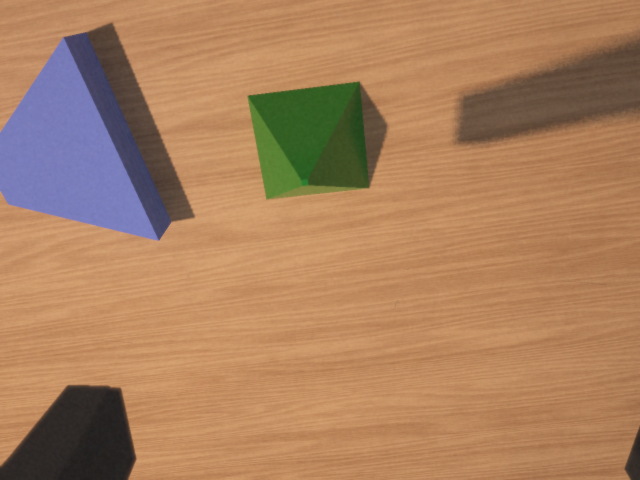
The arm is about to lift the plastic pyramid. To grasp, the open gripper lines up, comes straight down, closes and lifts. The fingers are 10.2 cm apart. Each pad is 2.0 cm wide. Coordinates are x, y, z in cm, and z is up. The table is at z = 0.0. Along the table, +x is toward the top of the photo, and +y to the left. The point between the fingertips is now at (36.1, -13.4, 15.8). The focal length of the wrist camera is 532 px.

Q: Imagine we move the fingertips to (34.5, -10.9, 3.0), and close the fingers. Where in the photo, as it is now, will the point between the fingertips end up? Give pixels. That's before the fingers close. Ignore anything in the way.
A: (296, 230)

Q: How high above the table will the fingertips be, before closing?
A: 3.0 cm

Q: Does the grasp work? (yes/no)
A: no

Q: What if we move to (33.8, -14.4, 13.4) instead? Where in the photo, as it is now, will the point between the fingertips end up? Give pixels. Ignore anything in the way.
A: (404, 424)

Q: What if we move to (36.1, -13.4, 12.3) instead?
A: (369, 326)
